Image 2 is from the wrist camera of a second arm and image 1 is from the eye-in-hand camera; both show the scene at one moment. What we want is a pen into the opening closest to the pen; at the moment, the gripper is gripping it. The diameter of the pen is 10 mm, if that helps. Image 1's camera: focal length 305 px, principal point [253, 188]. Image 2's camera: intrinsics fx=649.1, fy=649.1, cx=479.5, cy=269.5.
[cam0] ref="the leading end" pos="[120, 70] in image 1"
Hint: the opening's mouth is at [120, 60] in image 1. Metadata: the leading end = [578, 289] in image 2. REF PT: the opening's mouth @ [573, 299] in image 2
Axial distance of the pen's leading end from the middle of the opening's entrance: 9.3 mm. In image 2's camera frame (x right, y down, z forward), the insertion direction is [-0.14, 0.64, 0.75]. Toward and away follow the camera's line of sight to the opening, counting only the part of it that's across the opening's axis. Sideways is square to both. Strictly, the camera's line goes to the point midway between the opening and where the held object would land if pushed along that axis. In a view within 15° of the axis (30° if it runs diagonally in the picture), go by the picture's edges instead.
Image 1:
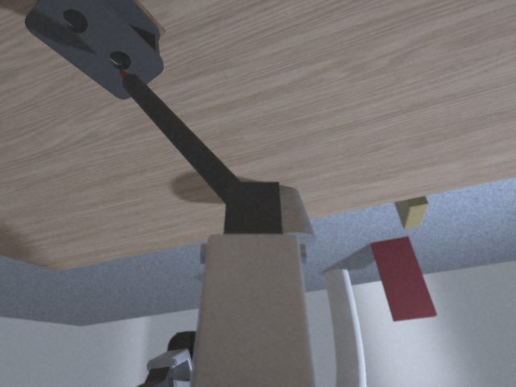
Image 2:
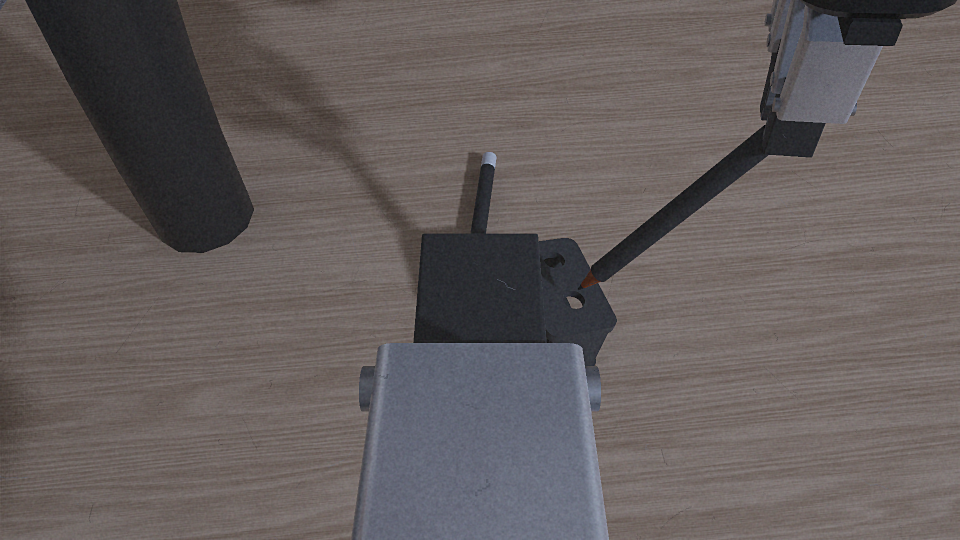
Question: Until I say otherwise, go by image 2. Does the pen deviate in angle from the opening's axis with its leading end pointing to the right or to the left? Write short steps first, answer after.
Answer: Leading end at [578, 289]
50 mm back along its center line: [648, 233]
If it were straight, that would be at [607, 218]
The difference has a component of 44.6 px to the right
At about 2.29 px/mm, that's 44.6 / 2.29 = 19.5 mm
Its tail end leans asin(19.5 / 50) = 23° that way, so its leading end points to the left
Answer: Left
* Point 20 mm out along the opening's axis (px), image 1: [119, 80]
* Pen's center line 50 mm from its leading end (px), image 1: [160, 113]
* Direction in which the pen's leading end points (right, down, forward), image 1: [-0.60, -0.61, 0.51]
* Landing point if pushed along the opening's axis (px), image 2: [573, 300]
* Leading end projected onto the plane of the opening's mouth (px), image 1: [120, 61]
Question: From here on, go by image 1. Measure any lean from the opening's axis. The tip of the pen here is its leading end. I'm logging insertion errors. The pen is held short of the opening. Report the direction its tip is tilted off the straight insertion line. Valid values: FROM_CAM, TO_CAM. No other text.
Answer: FROM_CAM
